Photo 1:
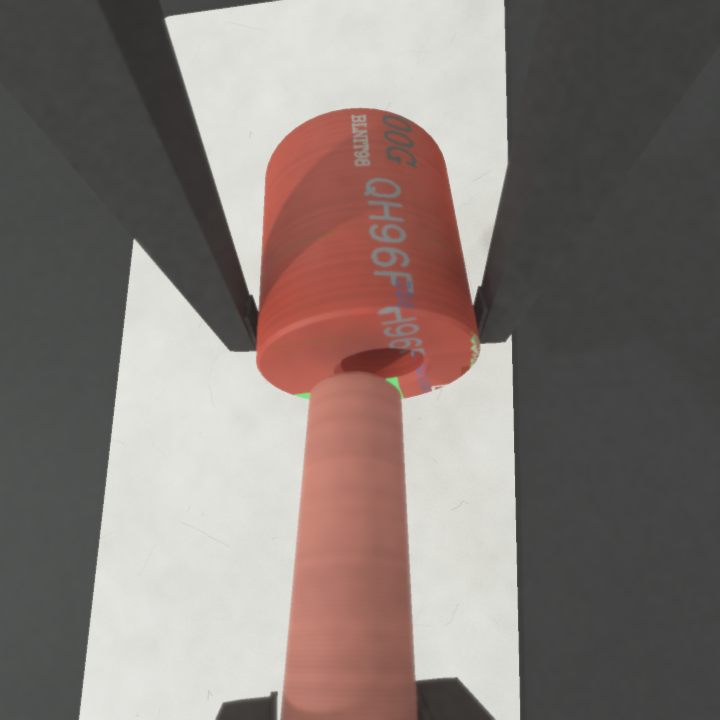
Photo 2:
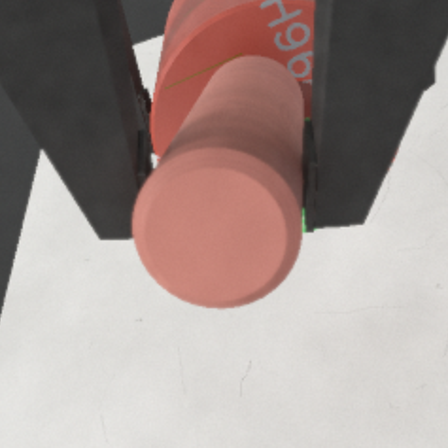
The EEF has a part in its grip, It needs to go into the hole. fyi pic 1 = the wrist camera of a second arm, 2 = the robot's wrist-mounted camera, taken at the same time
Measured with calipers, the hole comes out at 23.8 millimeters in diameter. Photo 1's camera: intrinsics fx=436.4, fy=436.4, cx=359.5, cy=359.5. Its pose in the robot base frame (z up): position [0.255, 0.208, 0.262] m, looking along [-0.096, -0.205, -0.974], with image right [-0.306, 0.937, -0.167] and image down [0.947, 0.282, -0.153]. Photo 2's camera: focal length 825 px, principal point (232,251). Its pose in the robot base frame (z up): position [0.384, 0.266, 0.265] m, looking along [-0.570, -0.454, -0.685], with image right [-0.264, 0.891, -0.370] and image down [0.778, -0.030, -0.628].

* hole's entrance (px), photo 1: (382,369)
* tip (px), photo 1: (355,392)
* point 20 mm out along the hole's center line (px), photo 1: (388,439)
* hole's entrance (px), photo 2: (295,131)
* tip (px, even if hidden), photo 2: (253,104)
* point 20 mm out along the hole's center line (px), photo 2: (302,166)
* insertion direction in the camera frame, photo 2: [-0.02, -0.51, 0.86]
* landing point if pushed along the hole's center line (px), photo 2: (251,87)
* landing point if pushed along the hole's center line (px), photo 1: (353,351)
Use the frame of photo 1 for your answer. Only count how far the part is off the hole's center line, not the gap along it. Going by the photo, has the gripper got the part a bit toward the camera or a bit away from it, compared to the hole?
A bit toward the camera, 13.5 mm.
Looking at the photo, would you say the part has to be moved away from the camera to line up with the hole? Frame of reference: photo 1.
Yes
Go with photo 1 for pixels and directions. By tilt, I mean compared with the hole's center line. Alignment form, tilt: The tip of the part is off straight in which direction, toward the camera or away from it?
The tip is off straight by 11° away from the camera.
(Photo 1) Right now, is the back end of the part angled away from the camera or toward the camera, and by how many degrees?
Toward the camera, 11 degrees
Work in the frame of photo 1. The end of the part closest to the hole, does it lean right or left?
It leans right.
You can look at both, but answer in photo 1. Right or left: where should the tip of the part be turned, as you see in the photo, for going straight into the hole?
left
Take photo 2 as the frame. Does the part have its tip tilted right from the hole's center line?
yes
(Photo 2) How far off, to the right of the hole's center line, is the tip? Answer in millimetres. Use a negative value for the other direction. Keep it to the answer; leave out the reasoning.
-8.4
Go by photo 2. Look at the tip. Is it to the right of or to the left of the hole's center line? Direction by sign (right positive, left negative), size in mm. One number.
-8.4
